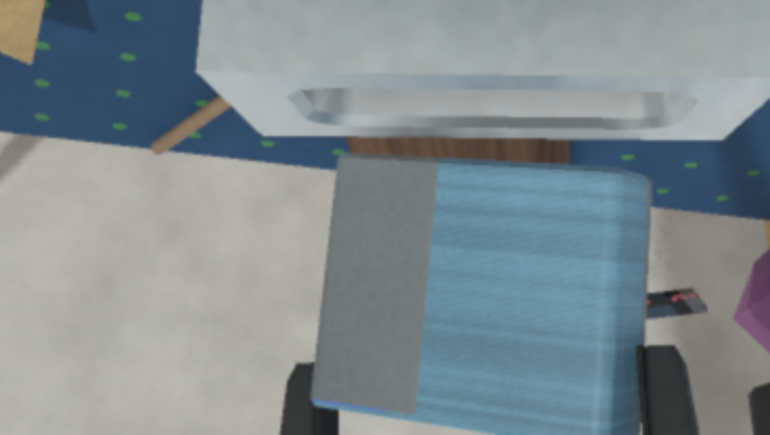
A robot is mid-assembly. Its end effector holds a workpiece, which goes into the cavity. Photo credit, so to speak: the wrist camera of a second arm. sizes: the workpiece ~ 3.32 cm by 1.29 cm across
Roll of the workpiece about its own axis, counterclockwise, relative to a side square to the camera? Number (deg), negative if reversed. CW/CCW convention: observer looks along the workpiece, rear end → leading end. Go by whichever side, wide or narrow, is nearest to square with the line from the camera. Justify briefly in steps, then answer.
Across its leading end, its midline runs from (366, 157) to (633, 172)
Square to the camera, that would run from (348, 152) to (638, 177)
So it's rolled about 24° counterclockwise
So: 24

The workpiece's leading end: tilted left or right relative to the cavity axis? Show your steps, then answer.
Leading end at (493, 164)
20 mm back along its center line: (477, 356)
If it were straight, that would be at (491, 358)
The difference has a component of 14.0 px left
At about 9.55 px/mm, that's 14.0 / 9.55 = 1.5 mm
Its rear end leans asin(1.5 / 20) = 4° that way, so its leading end points right
So: Right

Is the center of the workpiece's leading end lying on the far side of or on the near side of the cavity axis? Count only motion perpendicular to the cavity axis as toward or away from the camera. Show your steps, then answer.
Leading end at (493, 164), cavity at (492, 110)
Gap along the axis ≈ 3.9 mm
Pushed straight in, it lands at (493, 129)
Its miss has a component of 18.6 px to the far side
Scale that way ≈ 1.75 px/mm
Offset = 18.6 / 1.75 = 10.6 mm
So: Far side

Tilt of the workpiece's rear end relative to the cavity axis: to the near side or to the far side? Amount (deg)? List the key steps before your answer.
If it were straight, the workpiece would be seen about 82° from end-on
It's seen about 86° from end-on
Its rear end leans 86 - 82 = 4° to the far side, so its leading end points to the near side
So: Far side, 4°

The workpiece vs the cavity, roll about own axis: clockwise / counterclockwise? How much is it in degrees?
Counterclockwise, 23°

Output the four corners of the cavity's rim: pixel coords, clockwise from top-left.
(292, 90), (693, 94), (666, 128), (318, 124)

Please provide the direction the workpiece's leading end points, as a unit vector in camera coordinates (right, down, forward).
[0.08, -0.96, 0.26]

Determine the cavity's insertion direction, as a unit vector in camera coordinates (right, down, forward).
[0.01, -0.94, 0.34]
